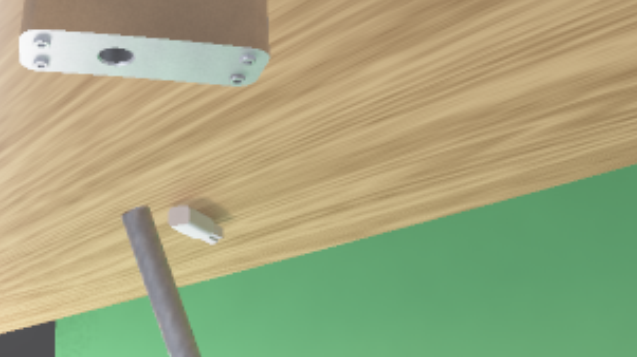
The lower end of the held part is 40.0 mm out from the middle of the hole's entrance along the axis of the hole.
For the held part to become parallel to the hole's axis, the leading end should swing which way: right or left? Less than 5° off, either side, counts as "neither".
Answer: right
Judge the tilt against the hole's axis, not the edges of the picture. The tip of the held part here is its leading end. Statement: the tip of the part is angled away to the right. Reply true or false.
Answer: false
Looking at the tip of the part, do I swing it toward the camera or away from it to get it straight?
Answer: Away
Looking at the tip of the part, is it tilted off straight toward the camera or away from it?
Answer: Toward
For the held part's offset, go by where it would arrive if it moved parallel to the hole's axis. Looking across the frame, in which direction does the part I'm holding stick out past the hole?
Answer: To the right.
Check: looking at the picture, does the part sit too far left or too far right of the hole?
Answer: Too far right
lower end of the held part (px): [134, 209]
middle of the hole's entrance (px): [116, 57]
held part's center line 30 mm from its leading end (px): [177, 334]
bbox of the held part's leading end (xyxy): [122, 205, 146, 214]
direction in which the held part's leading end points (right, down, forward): [-0.33, -0.94, 0.05]
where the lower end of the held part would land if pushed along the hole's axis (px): [139, 55]
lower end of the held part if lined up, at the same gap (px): [109, 210]
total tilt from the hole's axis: 21.8°
